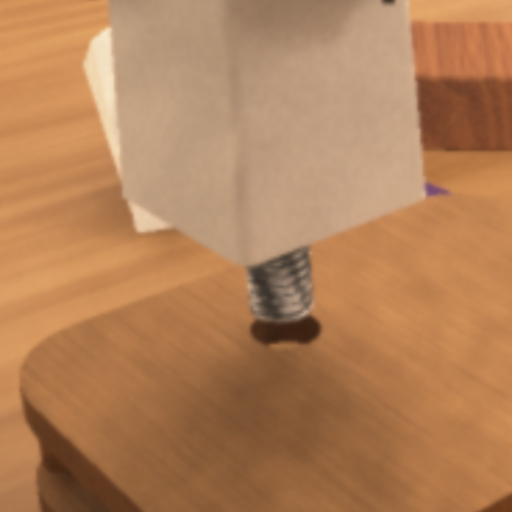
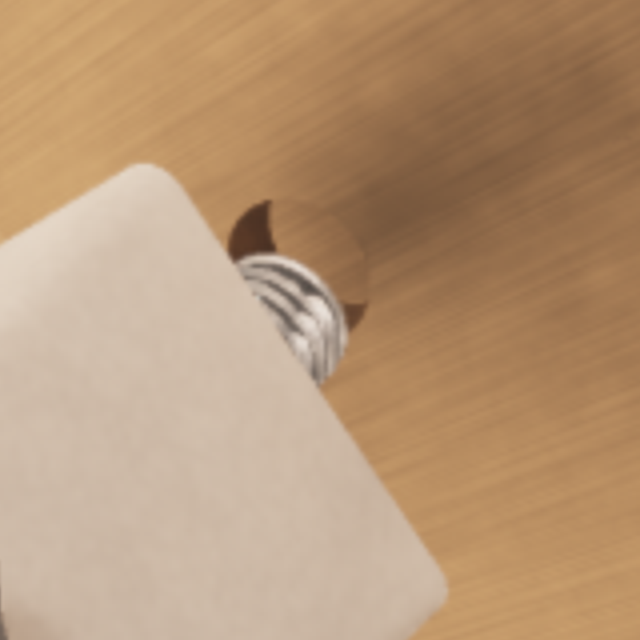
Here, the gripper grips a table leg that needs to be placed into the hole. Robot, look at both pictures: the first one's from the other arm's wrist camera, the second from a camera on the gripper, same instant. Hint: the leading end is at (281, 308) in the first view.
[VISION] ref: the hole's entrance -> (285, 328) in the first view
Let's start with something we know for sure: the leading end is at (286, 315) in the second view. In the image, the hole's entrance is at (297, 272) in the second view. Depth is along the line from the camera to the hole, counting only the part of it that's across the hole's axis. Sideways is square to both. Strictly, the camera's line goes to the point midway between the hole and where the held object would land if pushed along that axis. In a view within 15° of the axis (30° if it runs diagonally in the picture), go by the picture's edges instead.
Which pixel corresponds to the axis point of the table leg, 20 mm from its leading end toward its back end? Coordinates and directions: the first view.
(268, 150)
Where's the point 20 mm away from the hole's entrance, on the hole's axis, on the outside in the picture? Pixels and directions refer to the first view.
(281, 178)
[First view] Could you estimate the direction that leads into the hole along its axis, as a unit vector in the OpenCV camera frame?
[-0.02, 0.82, 0.57]
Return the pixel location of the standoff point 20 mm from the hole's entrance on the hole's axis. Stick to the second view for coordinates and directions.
(101, 453)
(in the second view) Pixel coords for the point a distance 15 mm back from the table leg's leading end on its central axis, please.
(132, 462)
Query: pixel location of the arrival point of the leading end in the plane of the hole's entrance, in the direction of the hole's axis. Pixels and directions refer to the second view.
(320, 283)
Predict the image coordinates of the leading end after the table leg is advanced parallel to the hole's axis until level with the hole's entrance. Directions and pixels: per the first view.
(282, 334)
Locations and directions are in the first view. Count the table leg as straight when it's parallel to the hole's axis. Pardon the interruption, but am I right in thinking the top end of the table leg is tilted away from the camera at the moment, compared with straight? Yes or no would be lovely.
Yes
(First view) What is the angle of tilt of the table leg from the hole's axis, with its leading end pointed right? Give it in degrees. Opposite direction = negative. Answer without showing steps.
3
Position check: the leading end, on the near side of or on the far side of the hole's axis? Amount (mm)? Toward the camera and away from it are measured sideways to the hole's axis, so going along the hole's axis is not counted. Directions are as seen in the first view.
1.4 mm to the near side
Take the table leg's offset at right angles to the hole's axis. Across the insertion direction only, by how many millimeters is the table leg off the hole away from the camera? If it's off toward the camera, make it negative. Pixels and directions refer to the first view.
-1.4 mm
